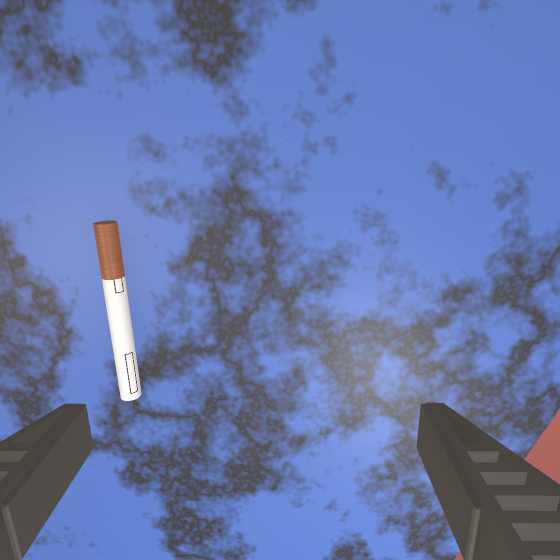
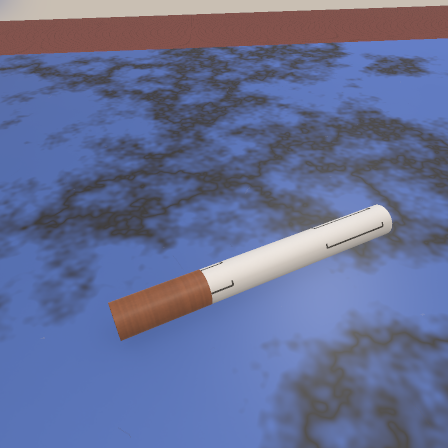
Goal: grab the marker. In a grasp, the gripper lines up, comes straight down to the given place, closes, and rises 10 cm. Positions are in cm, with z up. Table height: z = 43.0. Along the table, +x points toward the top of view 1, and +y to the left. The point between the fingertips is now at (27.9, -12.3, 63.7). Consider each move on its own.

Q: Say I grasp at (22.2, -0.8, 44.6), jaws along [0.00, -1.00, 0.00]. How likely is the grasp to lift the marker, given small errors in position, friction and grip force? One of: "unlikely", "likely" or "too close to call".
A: unlikely

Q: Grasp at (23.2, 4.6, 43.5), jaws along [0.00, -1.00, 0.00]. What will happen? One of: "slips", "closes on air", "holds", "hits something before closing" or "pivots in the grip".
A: hits something before closing

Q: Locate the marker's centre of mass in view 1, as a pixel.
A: (118, 314)
